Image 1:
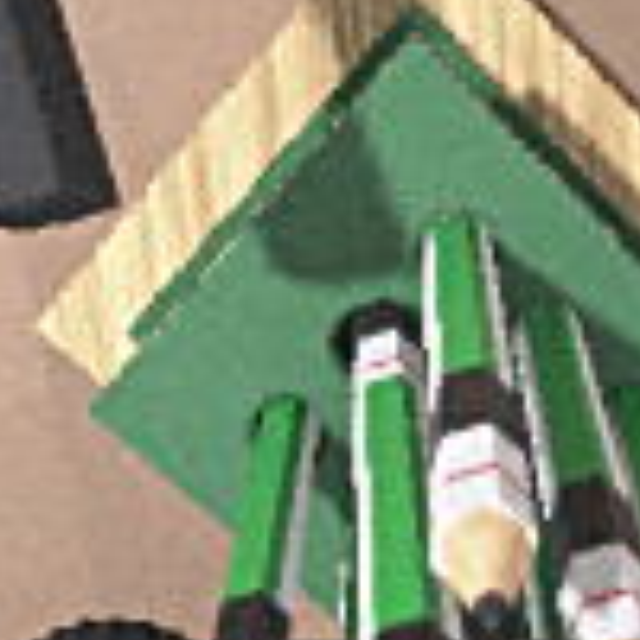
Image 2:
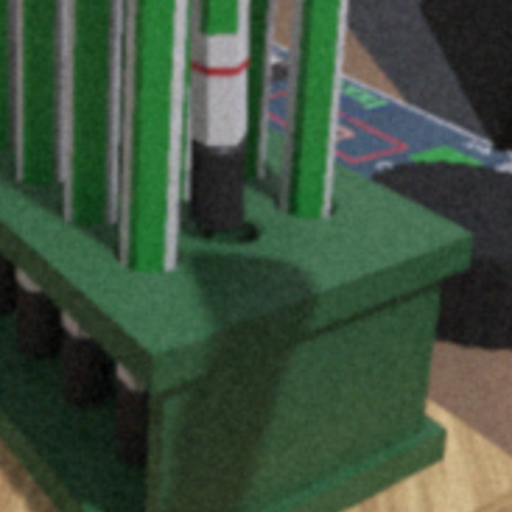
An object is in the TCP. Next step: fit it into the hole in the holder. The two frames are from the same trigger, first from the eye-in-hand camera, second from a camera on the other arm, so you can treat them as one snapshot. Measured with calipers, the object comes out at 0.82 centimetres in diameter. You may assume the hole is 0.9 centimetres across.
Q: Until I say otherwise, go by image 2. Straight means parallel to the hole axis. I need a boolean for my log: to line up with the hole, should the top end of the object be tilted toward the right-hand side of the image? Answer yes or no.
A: yes

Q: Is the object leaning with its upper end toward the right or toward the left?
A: Its upper end is leaning toward the left.

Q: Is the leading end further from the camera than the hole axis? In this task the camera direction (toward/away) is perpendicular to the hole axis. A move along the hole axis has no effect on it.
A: No

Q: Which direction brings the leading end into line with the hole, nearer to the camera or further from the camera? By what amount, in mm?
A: 2.3 mm further

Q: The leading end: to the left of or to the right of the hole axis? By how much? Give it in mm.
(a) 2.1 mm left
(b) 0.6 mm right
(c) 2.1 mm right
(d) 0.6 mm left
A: a

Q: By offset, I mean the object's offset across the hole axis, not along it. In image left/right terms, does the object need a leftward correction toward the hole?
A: No
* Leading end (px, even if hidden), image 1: [385, 330]
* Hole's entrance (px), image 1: [370, 346]
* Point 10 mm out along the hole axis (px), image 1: [368, 369]
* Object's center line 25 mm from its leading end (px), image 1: [390, 392]
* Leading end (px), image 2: [216, 222]
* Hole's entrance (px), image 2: [229, 226]
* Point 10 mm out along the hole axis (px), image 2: [233, 167]
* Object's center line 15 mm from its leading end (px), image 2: [217, 130]
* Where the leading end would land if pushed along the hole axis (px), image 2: [215, 232]
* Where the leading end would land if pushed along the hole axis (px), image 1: [385, 326]

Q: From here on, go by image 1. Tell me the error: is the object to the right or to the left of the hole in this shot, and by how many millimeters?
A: To the right, 1.7 millimeters
